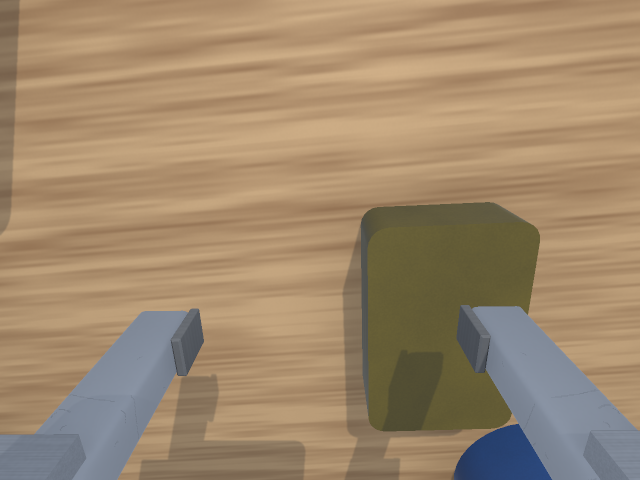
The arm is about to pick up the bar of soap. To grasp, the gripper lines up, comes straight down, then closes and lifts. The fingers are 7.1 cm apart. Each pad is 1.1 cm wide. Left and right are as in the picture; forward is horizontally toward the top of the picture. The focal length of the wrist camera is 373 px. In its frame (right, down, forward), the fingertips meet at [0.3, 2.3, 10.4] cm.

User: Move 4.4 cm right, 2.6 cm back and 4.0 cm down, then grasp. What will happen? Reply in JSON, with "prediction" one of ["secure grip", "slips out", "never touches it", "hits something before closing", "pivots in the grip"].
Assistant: {"prediction": "secure grip"}

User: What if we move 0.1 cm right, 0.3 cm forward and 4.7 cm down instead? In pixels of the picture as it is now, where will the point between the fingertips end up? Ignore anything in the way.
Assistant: [329, 250]

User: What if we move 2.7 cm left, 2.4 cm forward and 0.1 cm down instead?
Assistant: [224, 240]
